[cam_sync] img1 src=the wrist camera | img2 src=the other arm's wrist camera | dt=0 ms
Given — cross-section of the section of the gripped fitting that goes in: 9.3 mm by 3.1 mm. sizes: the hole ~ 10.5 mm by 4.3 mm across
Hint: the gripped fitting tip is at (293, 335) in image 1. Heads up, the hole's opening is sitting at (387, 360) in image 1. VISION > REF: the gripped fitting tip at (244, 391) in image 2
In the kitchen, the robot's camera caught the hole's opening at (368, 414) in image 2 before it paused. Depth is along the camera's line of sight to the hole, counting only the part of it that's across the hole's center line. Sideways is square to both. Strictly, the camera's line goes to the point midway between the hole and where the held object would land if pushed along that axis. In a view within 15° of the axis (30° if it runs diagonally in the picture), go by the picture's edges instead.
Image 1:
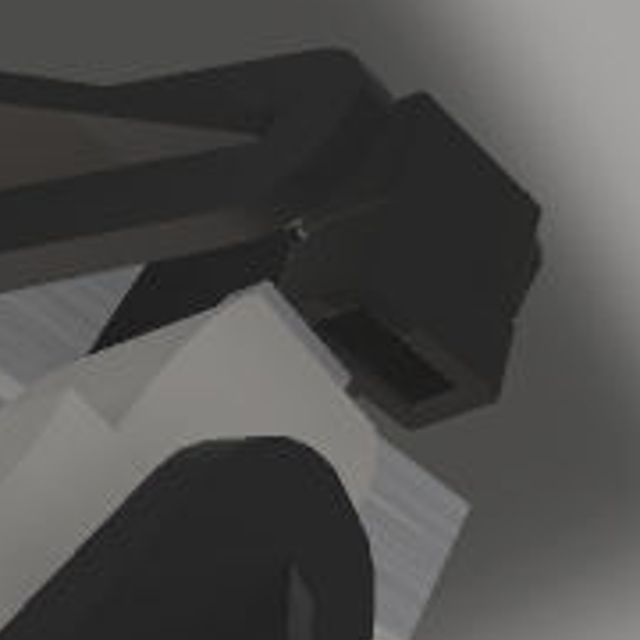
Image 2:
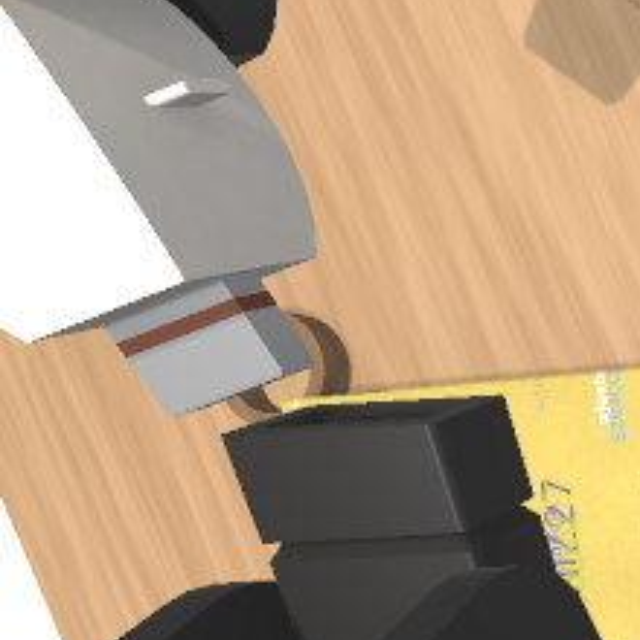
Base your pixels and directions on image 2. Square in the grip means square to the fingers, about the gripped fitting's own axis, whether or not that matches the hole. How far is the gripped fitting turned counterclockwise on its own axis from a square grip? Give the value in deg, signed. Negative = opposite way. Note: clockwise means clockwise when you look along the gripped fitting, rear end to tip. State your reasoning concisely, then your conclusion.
Across its tip, its midline runs from (190, 412) to (298, 370)
Square in the fingers, that would run from (207, 407) to (282, 375)
So it's rolled about 17° counterclockwise
Final answer: 17

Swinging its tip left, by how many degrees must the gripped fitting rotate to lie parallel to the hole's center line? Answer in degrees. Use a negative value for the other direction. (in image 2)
13
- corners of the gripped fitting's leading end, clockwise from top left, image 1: (234, 294), (269, 280), (350, 375), (317, 388)
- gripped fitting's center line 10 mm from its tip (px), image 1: (227, 411)
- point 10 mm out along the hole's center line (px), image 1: (359, 459)
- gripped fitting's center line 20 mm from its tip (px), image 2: (52, 111)
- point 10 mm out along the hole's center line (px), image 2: (321, 275)
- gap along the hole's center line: 2.5 mm
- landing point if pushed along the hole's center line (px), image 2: (256, 425)
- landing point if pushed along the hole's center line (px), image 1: (302, 311)

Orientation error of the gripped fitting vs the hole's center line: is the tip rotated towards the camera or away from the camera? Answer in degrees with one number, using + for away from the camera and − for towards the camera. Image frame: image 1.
10

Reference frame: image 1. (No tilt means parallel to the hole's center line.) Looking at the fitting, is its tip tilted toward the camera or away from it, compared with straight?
away
